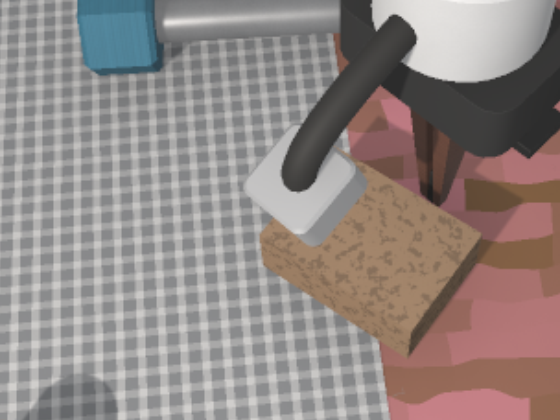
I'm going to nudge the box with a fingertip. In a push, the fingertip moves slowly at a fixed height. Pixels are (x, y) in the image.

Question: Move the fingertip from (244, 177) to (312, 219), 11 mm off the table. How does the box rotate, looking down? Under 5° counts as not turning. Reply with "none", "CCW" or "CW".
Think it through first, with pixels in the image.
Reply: In the image, it goes mostly right.
The center of mass is at (369, 250).
The push's line passes through the center of mass.
Pushing right, through the center of mass, slides it with almost no turn.
Answer: none
